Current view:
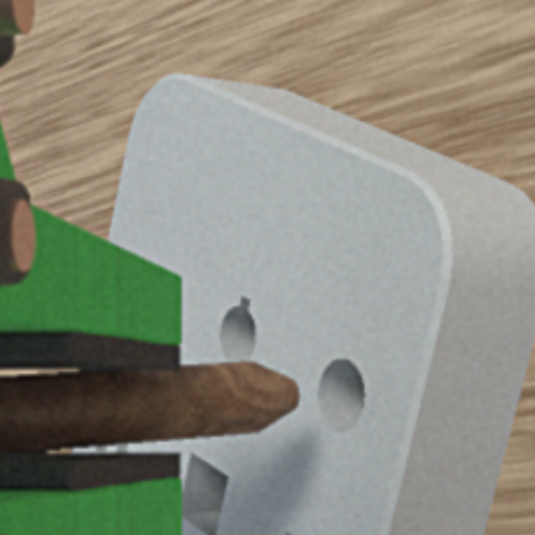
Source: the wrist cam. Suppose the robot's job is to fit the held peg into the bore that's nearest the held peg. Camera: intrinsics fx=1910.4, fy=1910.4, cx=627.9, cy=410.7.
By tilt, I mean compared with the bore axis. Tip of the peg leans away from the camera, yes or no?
No

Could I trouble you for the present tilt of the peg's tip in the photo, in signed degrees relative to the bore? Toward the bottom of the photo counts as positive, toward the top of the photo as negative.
-4°

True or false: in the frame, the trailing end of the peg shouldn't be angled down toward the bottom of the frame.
True
